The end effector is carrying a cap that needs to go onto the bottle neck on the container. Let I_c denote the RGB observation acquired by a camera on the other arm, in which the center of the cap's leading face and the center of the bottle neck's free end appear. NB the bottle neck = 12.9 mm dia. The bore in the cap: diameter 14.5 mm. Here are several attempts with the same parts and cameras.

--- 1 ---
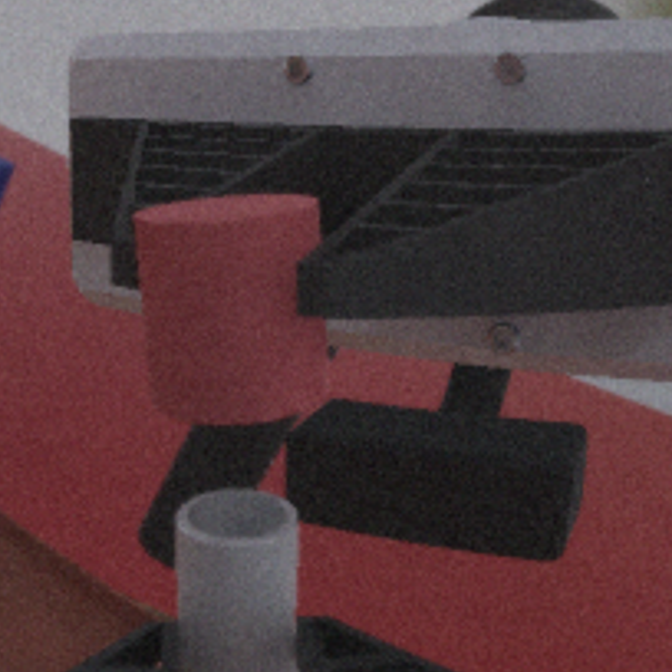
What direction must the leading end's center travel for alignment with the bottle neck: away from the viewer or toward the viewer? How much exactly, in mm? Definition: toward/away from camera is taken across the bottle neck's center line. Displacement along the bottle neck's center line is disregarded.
toward, 5 mm

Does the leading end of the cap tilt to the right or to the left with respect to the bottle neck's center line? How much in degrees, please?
right, 4 degrees

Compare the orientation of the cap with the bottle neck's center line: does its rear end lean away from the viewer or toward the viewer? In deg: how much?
away, 2 degrees

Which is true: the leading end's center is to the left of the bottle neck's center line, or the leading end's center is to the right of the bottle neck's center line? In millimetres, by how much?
0 mm

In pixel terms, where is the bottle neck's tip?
(237, 514)

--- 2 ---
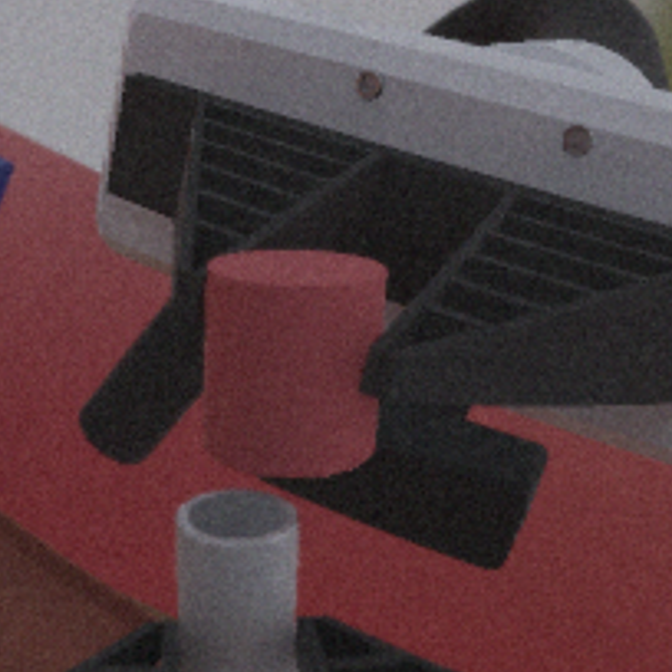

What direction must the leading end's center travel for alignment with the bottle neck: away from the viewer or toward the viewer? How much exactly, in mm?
toward, 7 mm

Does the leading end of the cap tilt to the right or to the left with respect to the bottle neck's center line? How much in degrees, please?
left, 2 degrees

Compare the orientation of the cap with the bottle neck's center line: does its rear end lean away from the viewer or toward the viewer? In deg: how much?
away, 2 degrees

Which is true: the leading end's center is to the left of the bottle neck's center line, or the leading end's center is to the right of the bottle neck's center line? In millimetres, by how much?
right, 5 mm

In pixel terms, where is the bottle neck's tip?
(237, 514)

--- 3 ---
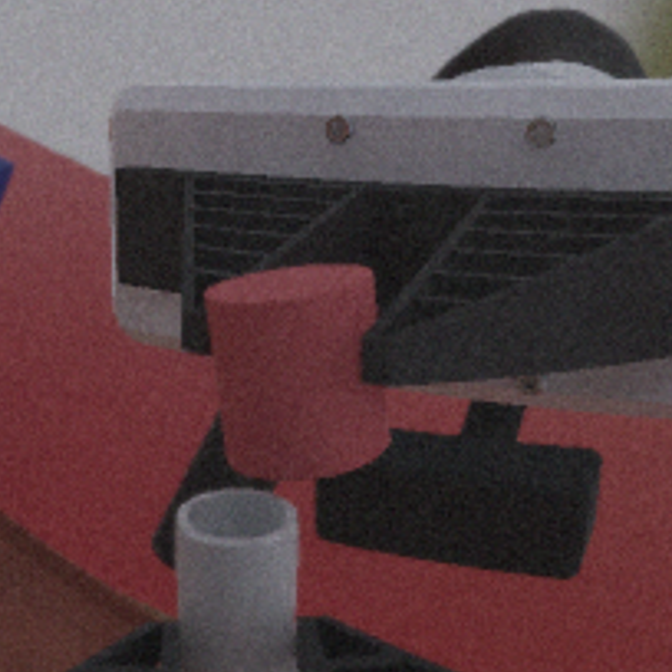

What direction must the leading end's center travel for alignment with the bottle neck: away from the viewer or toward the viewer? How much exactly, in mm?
toward, 12 mm

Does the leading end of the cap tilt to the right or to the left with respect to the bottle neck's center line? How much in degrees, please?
right, 7 degrees

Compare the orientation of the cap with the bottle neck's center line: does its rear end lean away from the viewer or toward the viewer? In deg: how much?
away, 4 degrees

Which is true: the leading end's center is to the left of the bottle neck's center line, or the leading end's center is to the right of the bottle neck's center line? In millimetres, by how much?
right, 8 mm

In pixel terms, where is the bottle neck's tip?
(237, 514)

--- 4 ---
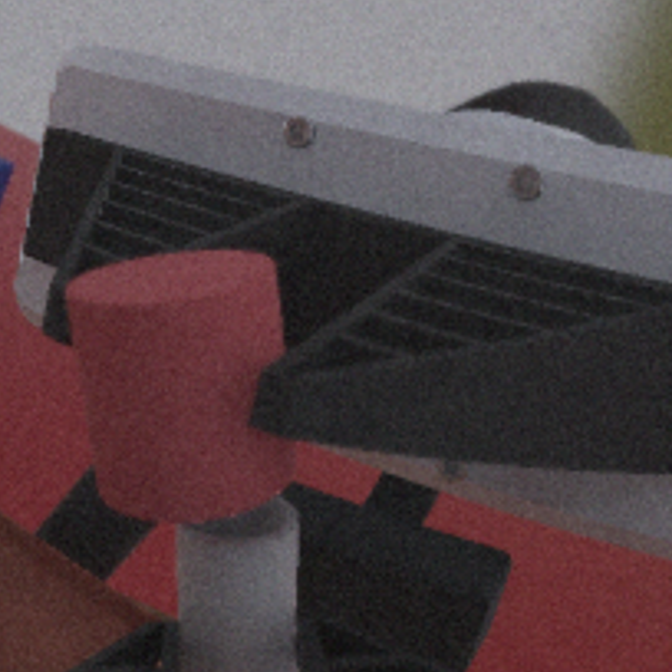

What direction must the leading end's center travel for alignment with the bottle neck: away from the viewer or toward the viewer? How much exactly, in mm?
away, 7 mm

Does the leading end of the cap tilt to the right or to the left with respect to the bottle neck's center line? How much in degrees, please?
right, 7 degrees

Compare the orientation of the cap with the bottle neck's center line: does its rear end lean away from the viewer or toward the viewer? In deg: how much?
0 degrees

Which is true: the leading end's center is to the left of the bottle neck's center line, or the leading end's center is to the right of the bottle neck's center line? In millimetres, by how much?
left, 4 mm

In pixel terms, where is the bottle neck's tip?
(237, 514)
